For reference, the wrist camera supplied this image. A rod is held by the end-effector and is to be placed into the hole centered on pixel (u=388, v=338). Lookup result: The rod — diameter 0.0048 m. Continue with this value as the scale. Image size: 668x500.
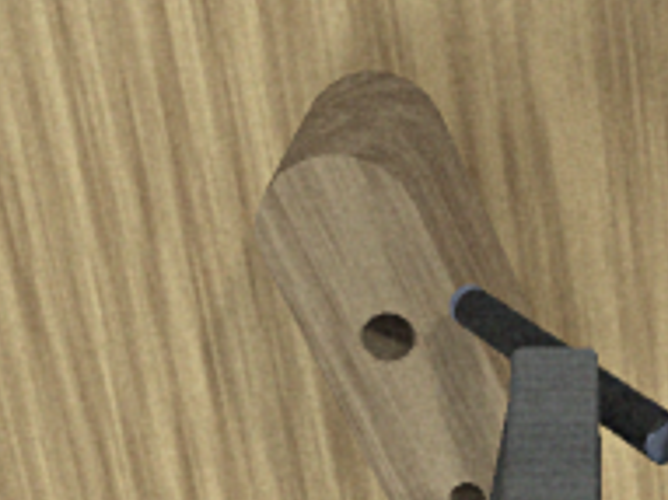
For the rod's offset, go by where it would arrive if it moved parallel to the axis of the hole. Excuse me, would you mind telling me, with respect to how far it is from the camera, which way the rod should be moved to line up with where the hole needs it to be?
Farther from the camera
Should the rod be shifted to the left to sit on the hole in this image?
Yes
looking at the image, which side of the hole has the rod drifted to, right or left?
right
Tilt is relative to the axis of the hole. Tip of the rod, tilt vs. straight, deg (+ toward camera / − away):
-12°
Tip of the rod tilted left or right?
Left
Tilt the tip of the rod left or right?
Right
